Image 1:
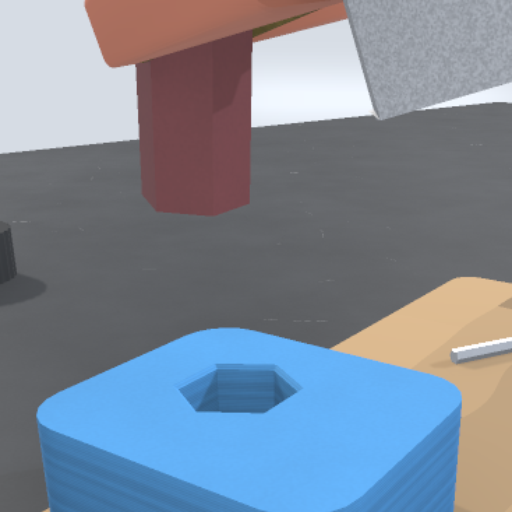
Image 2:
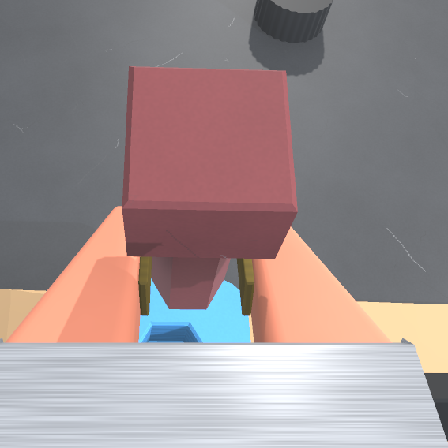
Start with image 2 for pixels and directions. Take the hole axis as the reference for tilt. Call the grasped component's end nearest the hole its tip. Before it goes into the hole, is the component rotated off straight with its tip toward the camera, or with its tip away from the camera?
It's rotated with its tip away from the camera.
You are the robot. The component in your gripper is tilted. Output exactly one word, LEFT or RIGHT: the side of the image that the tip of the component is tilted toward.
RIGHT
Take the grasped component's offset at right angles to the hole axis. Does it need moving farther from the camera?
No.
